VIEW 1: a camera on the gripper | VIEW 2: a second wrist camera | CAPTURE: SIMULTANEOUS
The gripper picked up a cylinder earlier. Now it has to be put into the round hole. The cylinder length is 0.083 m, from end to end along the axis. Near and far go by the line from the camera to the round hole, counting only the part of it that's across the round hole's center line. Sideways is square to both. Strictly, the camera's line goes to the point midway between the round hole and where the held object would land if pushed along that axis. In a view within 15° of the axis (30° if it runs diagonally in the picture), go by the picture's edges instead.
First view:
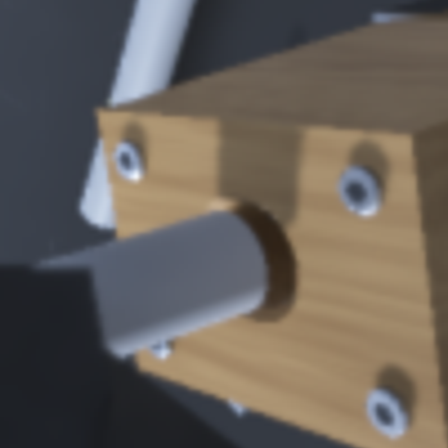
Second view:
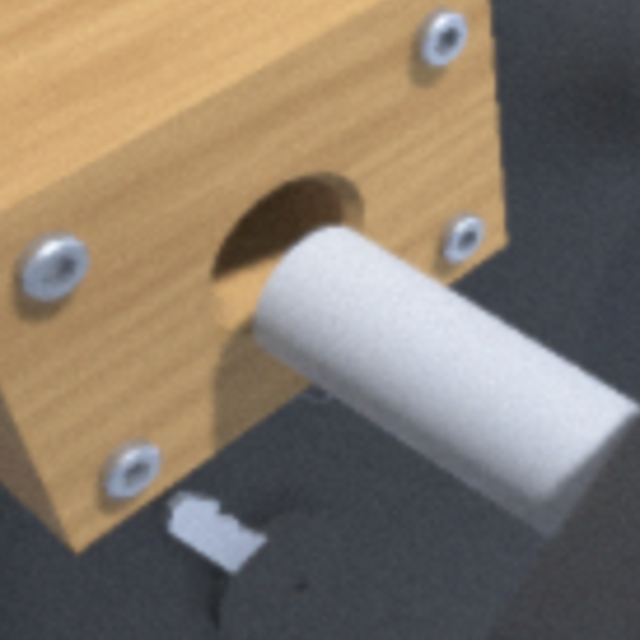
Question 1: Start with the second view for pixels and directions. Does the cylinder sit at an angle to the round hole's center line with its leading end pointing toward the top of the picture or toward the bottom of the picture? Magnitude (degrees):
Down, 4 degrees
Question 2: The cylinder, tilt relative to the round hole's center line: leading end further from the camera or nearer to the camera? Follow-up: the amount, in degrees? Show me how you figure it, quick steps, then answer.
If it were straight, the cylinder would be seen about 54° from end-on
It's seen about 59° from end-on
Its back end leans 59 - 54 = 5° further from the camera, so its leading end points nearer to the camera
Final answer: Nearer, 5 degrees
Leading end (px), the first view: (230, 260)
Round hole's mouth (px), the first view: (246, 259)
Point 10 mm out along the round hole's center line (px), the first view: (178, 289)
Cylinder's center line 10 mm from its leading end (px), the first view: (153, 286)
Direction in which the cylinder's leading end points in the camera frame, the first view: [0.88, -0.19, 0.43]
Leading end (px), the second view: (309, 290)
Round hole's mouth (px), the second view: (289, 254)
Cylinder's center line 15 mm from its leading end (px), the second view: (465, 389)
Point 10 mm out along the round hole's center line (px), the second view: (379, 322)
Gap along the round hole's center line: 3.1 mm
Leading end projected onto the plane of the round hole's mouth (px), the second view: (282, 269)
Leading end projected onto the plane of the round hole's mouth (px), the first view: (251, 251)
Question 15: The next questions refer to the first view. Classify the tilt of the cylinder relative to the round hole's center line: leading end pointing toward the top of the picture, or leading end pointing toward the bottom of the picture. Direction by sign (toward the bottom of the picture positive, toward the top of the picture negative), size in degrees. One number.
4
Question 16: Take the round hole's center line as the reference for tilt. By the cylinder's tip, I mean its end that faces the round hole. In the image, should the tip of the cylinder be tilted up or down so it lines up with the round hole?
up
